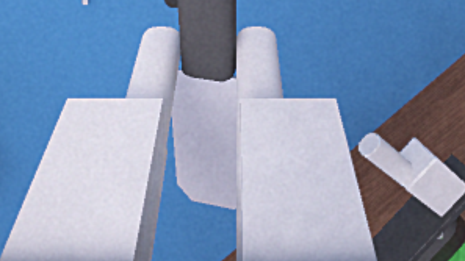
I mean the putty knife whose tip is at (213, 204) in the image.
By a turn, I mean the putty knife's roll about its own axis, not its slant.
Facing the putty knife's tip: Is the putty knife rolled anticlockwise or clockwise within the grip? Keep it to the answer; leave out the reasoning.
Anticlockwise
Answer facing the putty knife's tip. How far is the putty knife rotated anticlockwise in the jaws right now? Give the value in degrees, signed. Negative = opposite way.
+13
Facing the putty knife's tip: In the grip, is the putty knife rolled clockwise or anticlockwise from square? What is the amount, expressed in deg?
Anticlockwise, 13 degrees
